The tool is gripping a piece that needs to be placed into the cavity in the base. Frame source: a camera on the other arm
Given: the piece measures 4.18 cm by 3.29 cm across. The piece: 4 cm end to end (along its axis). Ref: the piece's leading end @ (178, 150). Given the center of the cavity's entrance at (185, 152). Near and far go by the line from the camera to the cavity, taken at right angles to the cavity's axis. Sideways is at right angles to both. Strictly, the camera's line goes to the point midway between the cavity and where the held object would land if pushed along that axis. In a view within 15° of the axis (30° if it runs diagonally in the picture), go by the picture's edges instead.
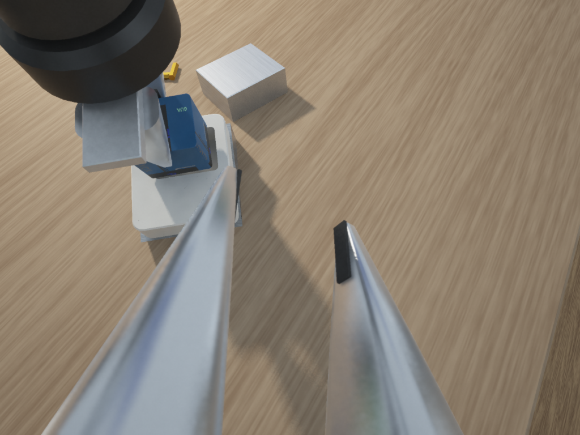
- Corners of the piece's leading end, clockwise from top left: (144, 132), (206, 121), (213, 168), (150, 179)
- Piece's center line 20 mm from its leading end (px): (168, 139)
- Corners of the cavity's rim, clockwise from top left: (153, 135), (214, 126), (218, 169), (154, 179)
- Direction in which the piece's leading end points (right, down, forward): [0.02, 0.17, 0.99]
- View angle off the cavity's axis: 33°
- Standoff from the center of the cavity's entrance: 4.3 mm
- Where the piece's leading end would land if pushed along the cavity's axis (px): (180, 153)
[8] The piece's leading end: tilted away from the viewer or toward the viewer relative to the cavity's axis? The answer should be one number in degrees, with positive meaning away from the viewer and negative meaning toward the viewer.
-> 8
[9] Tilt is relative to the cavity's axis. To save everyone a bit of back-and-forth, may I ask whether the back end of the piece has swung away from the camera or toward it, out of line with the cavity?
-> Toward
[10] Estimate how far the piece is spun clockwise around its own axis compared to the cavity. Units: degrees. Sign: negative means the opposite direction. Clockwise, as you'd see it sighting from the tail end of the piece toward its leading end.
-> -1
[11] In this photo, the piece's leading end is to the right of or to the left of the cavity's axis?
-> Left
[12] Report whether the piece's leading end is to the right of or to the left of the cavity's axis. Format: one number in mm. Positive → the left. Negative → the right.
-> 2.9
